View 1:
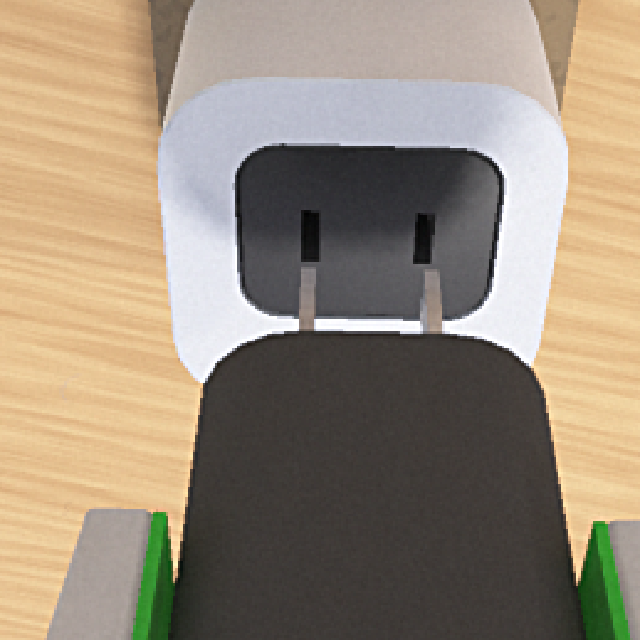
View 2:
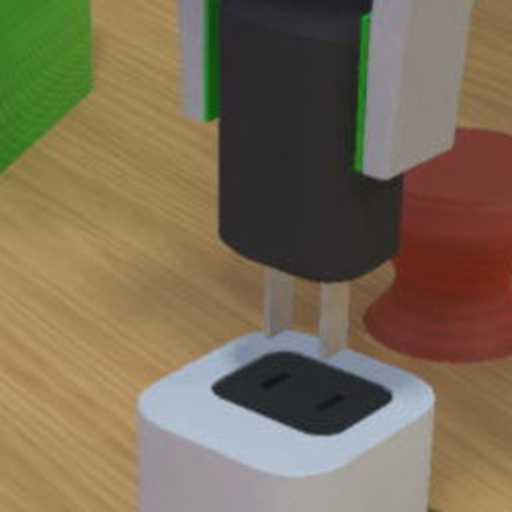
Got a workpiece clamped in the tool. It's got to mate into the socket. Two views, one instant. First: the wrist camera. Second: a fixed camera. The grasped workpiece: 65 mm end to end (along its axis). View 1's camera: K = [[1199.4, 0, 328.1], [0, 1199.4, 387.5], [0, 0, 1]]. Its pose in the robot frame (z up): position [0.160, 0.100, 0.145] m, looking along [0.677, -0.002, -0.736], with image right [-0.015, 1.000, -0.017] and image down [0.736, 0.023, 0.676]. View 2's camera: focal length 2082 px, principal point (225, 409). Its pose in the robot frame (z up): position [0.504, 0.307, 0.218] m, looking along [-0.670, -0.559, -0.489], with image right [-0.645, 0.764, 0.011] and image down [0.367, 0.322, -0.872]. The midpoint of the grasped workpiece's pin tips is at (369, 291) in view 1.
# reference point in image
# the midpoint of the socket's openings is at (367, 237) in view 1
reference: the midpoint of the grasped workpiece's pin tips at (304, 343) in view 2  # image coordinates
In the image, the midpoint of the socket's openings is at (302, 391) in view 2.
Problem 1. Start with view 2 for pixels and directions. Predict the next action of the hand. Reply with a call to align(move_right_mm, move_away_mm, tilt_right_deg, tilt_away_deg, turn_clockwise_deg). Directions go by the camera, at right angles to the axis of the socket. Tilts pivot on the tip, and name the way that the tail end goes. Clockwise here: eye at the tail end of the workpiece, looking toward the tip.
align(-0.2, -0.1, 0, 0, 0)
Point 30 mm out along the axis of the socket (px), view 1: (369, 425)
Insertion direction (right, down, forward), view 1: [0.02, -0.68, 0.74]
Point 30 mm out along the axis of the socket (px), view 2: (307, 242)
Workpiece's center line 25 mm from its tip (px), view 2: (308, 217)
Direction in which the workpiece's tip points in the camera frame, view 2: [-0.01, 0.87, 0.49]
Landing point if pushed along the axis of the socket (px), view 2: (303, 391)
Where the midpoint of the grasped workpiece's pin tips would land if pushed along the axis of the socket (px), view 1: (368, 236)

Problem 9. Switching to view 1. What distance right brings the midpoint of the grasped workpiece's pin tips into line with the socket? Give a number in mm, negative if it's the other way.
0

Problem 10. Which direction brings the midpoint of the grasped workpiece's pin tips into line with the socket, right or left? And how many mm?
0 mm
